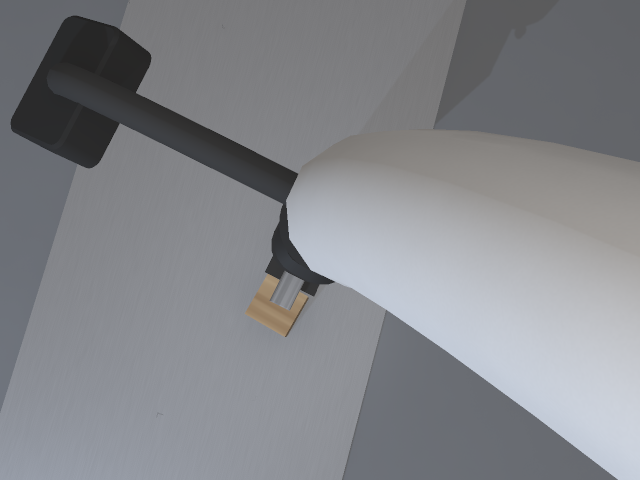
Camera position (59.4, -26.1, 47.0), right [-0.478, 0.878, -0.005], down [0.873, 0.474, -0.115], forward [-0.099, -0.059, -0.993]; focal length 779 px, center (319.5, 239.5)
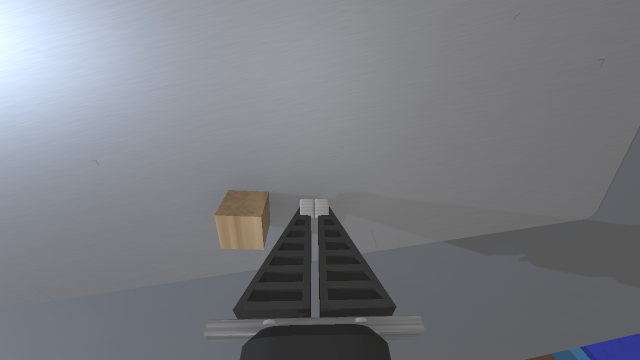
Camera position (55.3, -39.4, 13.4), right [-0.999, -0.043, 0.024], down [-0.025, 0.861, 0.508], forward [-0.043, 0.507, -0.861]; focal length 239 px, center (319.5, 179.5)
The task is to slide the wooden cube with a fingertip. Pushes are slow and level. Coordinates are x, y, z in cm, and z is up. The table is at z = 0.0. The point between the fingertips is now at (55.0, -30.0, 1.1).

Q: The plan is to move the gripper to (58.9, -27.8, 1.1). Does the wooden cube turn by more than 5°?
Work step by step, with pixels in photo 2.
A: The push goes from (314, 207) to (256, 232).
In photo 2, it goes mostly left.
The center of mass is at (245, 219).
The push's line passes below the center of mass.
Pushing left, below the center of mass, turns it clockwise.
Answer: Yes.

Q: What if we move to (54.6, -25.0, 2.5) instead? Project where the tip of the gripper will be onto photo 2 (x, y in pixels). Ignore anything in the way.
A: (317, 277)

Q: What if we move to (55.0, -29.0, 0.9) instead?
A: (314, 217)

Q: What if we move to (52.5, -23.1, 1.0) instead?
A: (342, 277)

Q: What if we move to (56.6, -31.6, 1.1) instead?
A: (288, 186)
